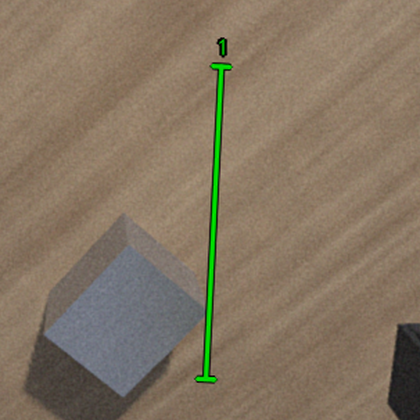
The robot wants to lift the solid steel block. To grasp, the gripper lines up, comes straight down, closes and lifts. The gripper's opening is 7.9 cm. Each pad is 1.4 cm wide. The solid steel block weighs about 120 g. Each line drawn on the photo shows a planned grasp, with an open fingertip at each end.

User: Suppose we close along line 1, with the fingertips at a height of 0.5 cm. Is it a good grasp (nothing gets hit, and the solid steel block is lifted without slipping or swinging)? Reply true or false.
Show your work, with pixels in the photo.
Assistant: Open fingertips: (205, 379) and (221, 66)
Way in: clear.
The fingers overlap it by 1.7 cm from their tips.
They only catch its edge, so the first finger pushes it aside.
Answer: false
